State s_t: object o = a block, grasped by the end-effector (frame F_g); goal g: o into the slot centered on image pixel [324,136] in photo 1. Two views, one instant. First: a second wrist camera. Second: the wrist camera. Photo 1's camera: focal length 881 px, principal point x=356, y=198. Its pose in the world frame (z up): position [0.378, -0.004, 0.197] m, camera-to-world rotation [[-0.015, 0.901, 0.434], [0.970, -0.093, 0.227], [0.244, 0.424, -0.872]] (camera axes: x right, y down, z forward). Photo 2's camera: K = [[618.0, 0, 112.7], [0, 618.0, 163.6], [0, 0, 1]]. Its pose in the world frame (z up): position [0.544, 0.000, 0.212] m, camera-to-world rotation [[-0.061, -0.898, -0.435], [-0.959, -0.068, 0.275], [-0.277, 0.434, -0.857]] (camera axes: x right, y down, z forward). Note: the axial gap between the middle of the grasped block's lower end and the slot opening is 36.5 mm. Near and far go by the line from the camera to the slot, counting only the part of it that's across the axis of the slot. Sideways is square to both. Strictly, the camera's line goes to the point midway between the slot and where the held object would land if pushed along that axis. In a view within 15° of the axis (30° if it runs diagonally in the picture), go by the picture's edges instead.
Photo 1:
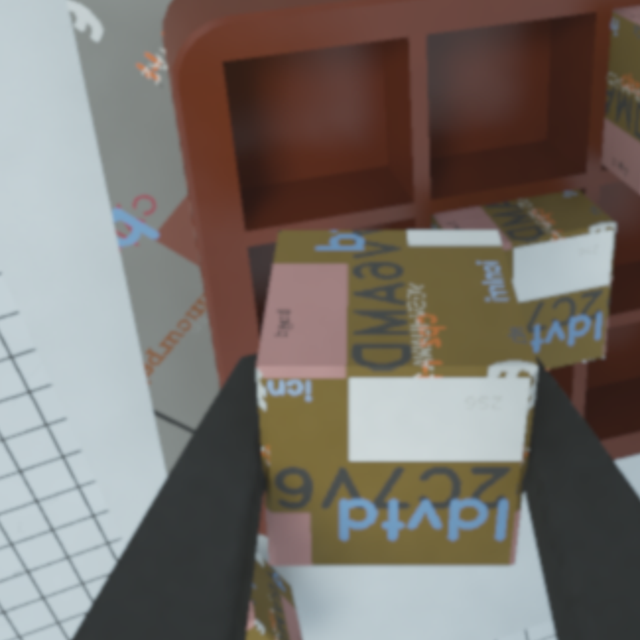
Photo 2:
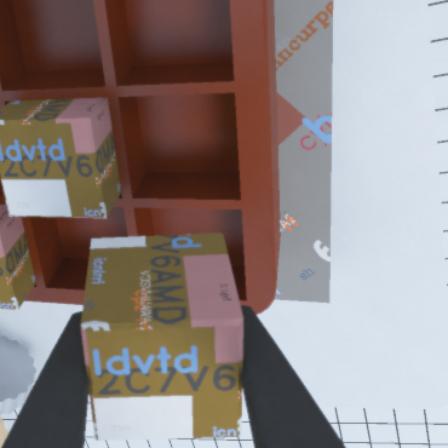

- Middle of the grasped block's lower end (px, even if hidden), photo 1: x=386, y=317
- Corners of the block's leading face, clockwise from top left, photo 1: x=285, y=232, x=489, y=232, x=477, y=394, x=292, y=394
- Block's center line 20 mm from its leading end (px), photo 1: x=391, y=406
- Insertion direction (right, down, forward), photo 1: [-0.24, -0.42, 0.87]
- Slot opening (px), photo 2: x=190, y=254
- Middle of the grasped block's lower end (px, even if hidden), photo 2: x=159, y=287
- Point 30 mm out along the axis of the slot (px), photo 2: x=171, y=318
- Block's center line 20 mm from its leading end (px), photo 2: x=162, y=343
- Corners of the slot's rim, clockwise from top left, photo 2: x=133, y=207, x=241, y=209, x=246, y=300, x=145, y=294
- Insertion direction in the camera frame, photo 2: [0.28, -0.43, 0.86]
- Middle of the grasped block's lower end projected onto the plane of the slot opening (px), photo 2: x=185, y=212
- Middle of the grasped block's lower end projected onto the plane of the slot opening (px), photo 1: x=332, y=210
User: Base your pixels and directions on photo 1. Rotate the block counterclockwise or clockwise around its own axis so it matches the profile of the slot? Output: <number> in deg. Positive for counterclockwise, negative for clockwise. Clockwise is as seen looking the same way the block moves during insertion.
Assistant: 3.5
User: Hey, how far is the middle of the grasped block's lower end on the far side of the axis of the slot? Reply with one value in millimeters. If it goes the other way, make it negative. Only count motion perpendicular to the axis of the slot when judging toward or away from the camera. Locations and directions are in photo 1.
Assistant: 13.8
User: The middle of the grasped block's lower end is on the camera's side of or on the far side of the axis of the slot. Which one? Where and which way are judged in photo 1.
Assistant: Far side
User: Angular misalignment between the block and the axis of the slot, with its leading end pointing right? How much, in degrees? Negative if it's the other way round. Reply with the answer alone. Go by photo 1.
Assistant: 13.1
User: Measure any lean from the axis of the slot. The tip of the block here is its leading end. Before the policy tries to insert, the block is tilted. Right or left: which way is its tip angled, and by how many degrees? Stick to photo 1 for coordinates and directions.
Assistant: Right, 13.1 degrees
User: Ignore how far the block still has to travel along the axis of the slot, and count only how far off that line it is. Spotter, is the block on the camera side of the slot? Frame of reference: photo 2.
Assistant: Yes
